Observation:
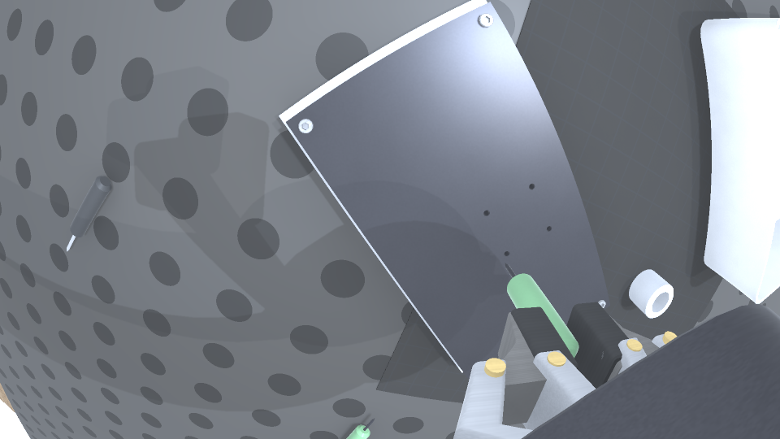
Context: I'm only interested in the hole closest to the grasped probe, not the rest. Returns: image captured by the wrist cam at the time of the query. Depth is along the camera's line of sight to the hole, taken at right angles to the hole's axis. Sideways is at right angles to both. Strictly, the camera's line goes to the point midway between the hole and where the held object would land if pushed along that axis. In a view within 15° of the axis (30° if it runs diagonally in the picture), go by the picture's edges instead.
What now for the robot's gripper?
Shift the grasped probe 2.8 mm right. Then guide it straight in.

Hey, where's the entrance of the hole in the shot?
[506, 253]

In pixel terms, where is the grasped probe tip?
[505, 263]

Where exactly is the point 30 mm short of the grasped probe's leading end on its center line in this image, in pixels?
[532, 305]

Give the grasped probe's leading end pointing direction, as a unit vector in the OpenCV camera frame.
[-0.03, -0.38, 0.92]

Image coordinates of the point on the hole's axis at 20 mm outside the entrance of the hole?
[524, 278]

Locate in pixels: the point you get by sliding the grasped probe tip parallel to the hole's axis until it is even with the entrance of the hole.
[501, 258]
